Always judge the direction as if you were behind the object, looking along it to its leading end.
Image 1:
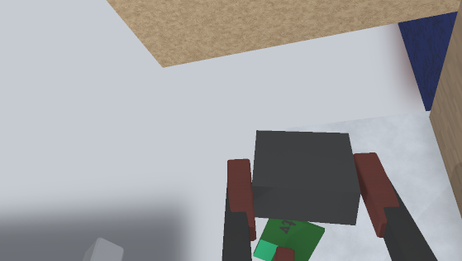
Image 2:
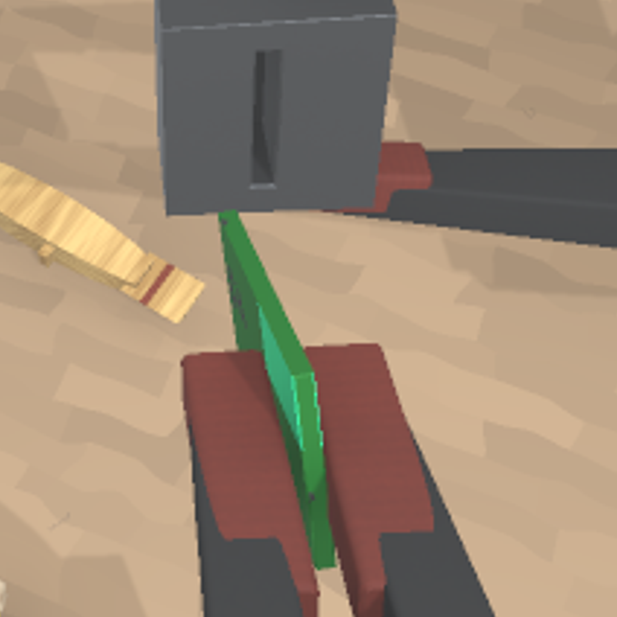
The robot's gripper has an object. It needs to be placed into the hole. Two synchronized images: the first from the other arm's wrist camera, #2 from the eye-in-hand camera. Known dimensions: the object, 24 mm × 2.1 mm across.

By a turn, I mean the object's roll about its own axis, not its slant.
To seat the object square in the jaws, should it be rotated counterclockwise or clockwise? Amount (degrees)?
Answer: Clockwise, 5°

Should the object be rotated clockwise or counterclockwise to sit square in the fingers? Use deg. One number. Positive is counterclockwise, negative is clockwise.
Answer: -5
